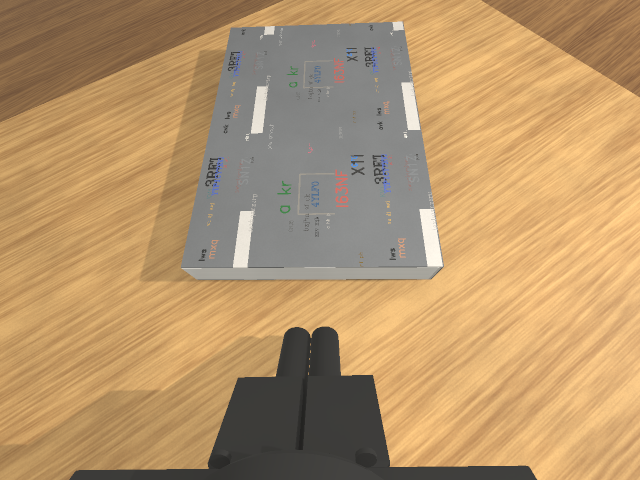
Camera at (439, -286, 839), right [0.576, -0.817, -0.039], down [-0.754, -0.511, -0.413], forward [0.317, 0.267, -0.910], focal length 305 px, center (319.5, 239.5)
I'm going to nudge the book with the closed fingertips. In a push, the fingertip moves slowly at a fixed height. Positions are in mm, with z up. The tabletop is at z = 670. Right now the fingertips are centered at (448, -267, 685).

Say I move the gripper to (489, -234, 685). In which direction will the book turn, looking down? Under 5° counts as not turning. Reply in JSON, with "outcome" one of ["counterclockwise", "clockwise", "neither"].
{"outcome": "neither"}

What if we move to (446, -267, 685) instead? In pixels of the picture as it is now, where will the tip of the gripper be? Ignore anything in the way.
(308, 341)

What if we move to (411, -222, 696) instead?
(181, 344)

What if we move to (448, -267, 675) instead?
(312, 339)
